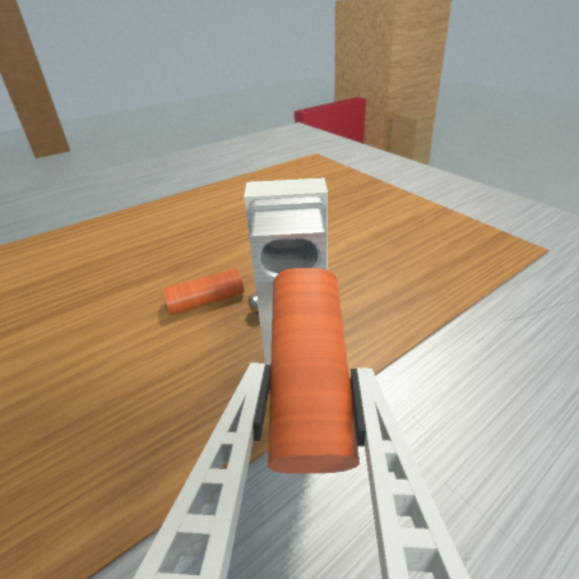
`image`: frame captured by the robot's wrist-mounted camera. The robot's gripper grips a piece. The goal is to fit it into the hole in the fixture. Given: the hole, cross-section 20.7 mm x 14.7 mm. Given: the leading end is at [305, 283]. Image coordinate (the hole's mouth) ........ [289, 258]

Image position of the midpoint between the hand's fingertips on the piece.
[310, 373]
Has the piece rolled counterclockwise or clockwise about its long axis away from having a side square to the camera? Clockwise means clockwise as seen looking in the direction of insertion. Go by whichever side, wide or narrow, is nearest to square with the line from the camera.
Clockwise
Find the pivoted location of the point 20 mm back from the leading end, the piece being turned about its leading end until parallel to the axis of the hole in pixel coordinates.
[309, 330]
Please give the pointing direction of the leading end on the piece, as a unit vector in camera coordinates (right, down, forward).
[-0.02, -0.70, 0.71]
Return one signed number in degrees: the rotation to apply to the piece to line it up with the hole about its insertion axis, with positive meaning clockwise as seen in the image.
-3.2
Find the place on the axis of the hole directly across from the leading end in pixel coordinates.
[290, 290]
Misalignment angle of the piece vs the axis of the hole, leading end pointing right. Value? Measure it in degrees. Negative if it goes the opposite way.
1.7
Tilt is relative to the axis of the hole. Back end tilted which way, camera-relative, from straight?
Away from the camera.
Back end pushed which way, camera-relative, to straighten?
Toward the camera.
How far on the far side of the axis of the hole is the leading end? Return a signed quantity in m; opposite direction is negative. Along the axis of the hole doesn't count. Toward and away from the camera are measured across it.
-0.0026
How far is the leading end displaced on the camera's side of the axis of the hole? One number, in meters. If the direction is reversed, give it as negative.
0.0026
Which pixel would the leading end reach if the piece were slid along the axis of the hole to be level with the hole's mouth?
[302, 251]
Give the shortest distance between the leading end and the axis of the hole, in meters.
0.0055 m
